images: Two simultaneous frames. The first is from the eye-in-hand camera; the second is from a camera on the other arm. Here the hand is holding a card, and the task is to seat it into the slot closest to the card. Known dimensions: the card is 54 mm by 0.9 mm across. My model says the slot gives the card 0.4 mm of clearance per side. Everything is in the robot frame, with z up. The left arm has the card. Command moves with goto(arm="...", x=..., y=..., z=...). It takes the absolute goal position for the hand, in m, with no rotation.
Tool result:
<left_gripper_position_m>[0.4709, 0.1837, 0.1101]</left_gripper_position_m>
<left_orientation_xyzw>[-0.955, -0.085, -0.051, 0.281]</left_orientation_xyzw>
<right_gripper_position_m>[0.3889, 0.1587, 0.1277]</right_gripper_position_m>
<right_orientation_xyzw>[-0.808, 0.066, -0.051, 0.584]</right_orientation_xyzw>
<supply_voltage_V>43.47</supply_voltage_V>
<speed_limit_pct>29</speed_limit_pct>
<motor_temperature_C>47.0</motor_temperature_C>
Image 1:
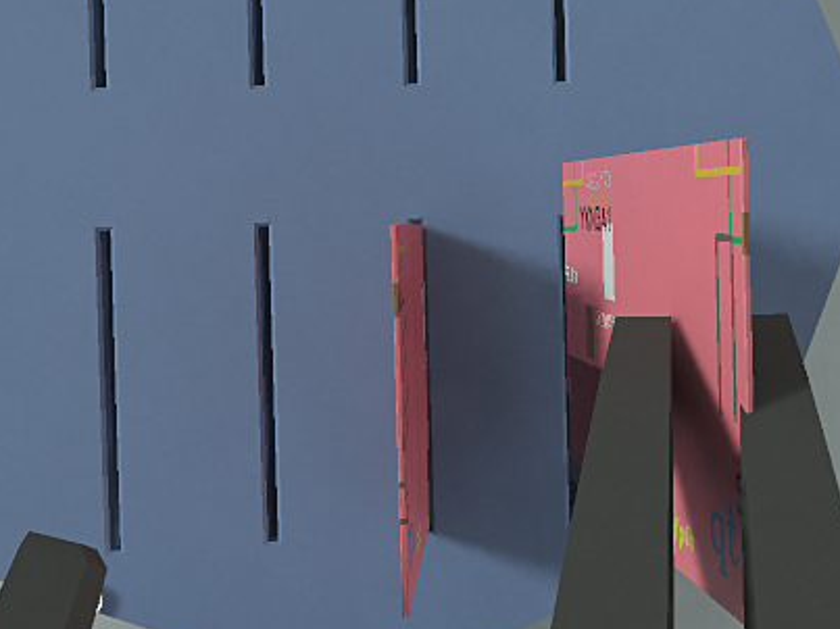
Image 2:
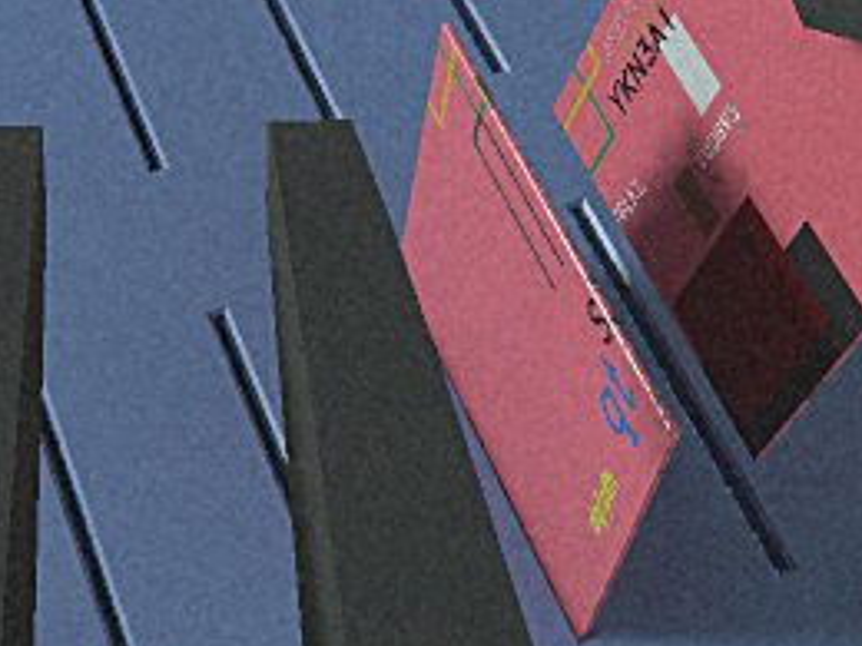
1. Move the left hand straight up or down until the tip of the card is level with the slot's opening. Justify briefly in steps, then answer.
Now at [0.4709, 0.1837, 0.1101]
Move by [0.0000, 0.0000, -0.0099]
x: 0.4709 + 0.0000 = 0.4709
y: 0.1837 + 0.0000 = 0.1837
z: 0.1101 - 0.0099 = 0.1002
Answer: goto(arm="left", x=0.4709, y=0.1837, z=0.1002)
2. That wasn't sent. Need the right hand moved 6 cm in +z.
goto(arm="right", x=0.3889, y=0.1587, z=0.1877)
